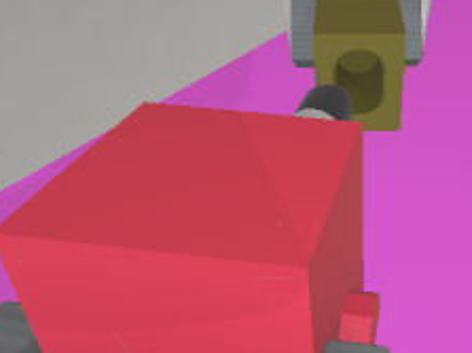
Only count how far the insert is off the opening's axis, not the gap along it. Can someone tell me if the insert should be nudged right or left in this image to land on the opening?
It should be nudged right.

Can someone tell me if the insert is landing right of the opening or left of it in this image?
It's landing left of it.

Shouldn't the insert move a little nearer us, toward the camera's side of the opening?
No

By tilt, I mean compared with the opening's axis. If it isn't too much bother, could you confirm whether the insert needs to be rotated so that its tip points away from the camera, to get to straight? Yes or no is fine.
No

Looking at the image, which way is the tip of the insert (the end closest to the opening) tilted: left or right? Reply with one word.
right

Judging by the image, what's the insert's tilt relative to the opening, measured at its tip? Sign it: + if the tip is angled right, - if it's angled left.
14°

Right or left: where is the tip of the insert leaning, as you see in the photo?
right
